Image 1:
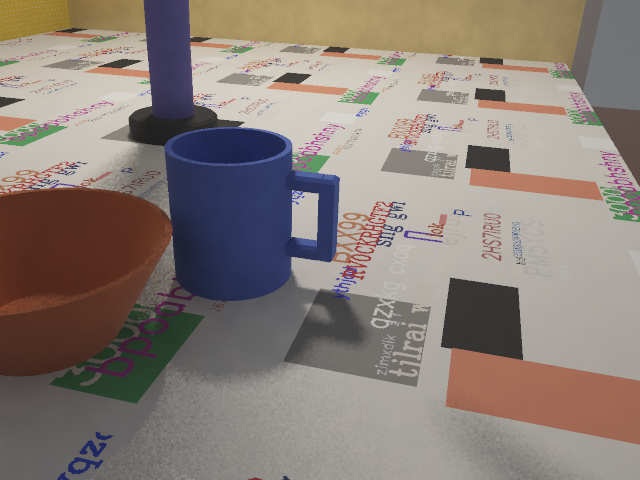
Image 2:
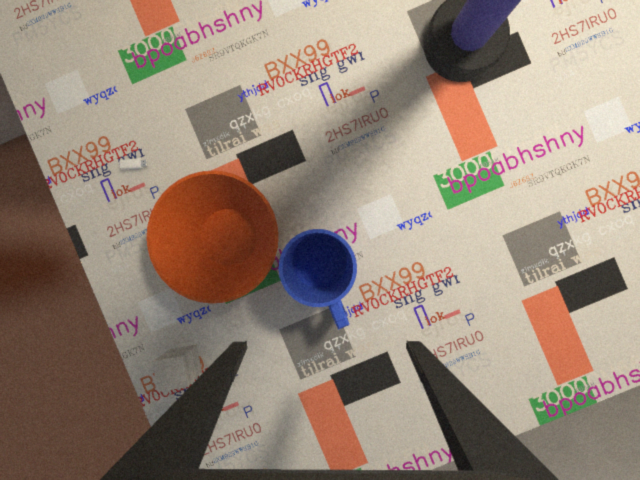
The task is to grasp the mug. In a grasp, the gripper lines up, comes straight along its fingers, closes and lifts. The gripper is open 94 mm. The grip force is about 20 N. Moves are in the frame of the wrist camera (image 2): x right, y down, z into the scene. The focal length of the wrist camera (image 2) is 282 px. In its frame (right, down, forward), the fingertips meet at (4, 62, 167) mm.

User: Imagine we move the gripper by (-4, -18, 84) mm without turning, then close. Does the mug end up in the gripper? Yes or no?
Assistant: No

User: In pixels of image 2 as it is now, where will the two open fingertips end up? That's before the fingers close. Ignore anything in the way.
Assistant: (267, 288) and (373, 288)

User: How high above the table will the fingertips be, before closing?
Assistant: 85 mm
